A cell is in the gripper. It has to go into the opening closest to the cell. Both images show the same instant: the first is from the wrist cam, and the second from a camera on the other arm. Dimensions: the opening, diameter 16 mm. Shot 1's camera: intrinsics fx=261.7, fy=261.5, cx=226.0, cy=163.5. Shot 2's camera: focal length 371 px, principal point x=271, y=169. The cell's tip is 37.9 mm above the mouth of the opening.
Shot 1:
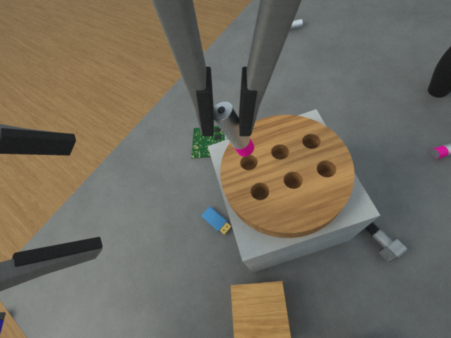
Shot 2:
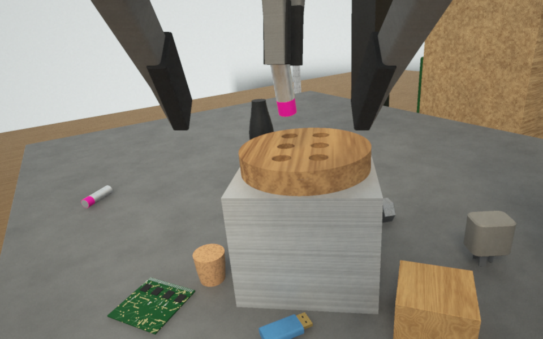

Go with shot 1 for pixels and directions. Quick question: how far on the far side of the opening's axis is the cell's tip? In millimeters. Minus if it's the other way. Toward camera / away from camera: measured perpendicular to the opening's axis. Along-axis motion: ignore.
-8
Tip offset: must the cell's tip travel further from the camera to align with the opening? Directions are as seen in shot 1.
Yes
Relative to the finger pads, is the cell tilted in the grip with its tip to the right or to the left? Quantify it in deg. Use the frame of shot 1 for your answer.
21.4 deg right
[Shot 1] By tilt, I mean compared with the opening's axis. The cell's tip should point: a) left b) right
a
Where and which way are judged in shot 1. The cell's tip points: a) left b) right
b
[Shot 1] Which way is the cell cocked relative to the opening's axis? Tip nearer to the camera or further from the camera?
Nearer
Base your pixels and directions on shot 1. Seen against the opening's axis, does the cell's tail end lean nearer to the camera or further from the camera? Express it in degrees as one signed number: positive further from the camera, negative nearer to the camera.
2.1
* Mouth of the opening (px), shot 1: x=248, y=162
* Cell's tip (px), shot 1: x=245, y=148
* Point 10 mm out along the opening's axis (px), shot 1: x=247, y=157
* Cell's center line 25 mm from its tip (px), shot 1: x=235, y=131
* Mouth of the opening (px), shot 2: x=281, y=157
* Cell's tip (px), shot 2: x=287, y=113
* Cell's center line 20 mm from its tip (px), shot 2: x=283, y=89
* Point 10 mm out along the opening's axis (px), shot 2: x=280, y=146
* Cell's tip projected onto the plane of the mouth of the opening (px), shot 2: x=290, y=158
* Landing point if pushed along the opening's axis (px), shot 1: x=250, y=169
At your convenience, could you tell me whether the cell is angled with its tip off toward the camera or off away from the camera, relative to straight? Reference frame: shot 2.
Away
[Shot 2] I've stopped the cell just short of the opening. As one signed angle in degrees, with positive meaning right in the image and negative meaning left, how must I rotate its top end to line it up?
5.2°
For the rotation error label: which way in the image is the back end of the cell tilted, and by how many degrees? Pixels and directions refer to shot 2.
Left, 5.2°
